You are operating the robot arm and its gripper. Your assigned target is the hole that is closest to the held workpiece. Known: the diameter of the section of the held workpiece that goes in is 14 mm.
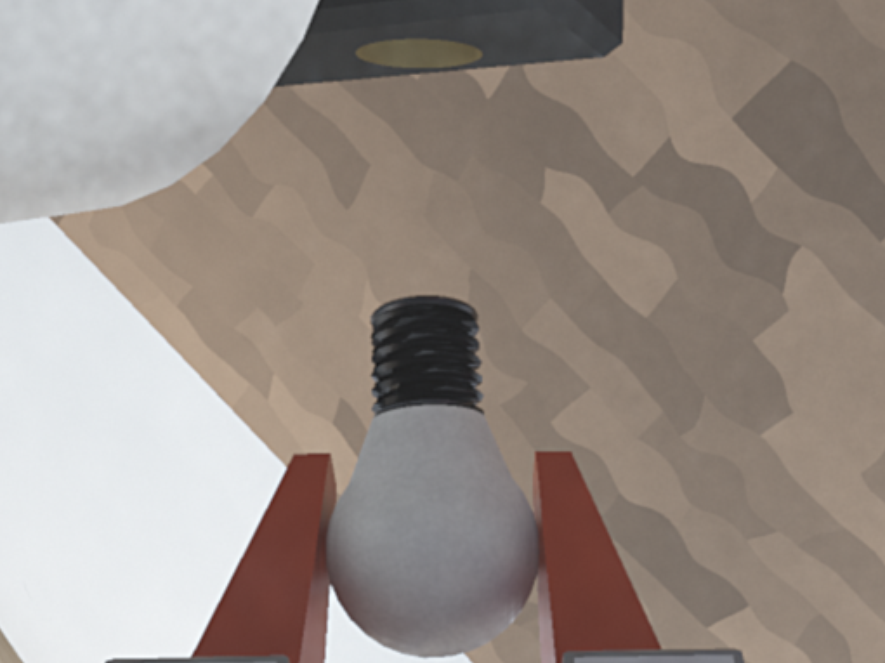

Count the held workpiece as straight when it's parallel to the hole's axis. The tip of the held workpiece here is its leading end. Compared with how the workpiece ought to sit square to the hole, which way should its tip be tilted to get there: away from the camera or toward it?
Toward it
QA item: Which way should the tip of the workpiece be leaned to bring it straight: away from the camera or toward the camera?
The tip should be leaned 24° toward the camera.
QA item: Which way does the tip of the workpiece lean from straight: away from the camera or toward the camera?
The tip leans 24° away from the camera.
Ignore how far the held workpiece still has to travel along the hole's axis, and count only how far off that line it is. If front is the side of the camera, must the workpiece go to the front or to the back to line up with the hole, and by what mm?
To the back, 2.9 mm.
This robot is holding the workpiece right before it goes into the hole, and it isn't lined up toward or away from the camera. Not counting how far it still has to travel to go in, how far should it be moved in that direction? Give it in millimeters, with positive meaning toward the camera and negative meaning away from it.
-2.9 mm
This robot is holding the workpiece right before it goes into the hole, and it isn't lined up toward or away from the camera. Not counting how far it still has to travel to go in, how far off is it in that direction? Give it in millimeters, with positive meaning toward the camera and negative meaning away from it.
+2.9 mm
